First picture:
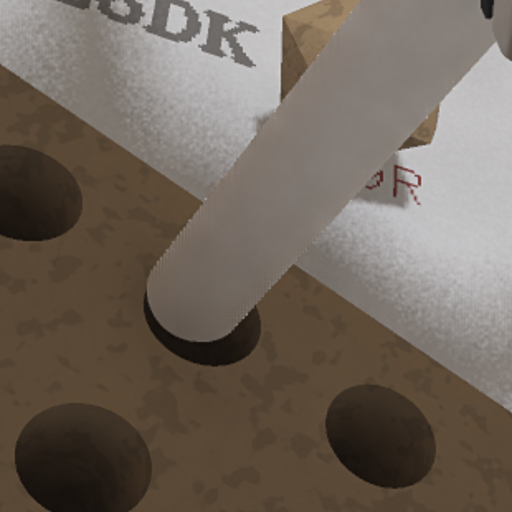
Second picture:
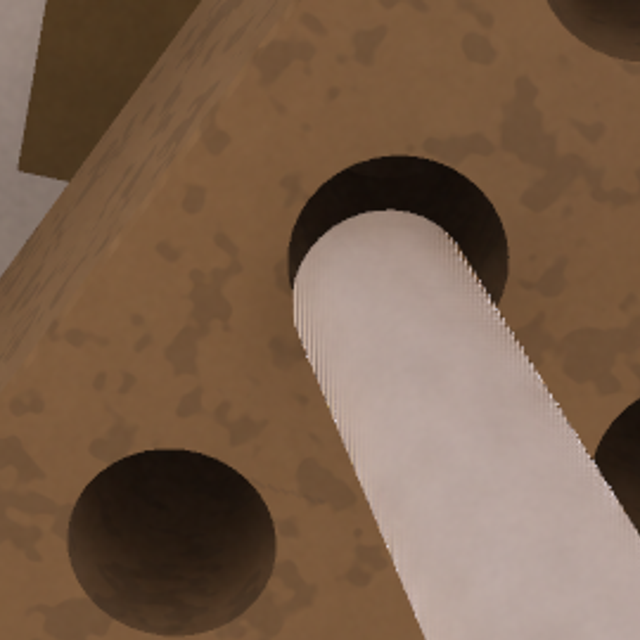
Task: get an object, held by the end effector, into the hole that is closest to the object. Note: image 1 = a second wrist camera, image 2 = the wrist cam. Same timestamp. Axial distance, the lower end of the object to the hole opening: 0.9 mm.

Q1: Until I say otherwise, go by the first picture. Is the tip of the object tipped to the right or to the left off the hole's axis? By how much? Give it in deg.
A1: 5° left
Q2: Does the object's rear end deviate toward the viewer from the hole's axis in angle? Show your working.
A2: If it were straight, the object would be seen about 41° from end-on
It's seen about 34° from end-on
Its rear end leans 41 - 34 = 7° toward the viewer, so its tip points away from the viewer
=> yes
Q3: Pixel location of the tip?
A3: [192, 300]
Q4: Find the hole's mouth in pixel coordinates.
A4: [203, 315]
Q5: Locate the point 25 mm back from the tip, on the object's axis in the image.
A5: [296, 176]
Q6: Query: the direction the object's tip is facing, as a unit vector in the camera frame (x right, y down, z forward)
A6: [-0.54, 0.48, 0.69]
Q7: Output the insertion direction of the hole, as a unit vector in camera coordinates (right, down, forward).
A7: [-0.49, 0.62, 0.61]
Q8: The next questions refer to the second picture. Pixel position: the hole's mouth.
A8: [398, 262]
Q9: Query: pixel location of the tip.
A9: [379, 292]
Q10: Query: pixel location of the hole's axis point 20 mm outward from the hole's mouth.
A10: [406, 409]
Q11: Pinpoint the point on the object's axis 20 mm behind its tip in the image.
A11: [453, 436]
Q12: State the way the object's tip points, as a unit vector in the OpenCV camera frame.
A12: [-0.16, -0.46, 0.87]
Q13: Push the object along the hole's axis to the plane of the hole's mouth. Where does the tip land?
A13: [379, 286]
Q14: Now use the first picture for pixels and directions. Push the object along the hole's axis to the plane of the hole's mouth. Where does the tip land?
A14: [189, 305]
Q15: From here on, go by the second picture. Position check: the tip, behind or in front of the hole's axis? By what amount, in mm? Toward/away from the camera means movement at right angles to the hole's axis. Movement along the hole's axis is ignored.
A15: 1.3 mm behind
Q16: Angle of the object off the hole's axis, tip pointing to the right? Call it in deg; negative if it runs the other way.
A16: -9
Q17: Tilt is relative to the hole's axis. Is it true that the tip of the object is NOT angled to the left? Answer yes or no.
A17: no
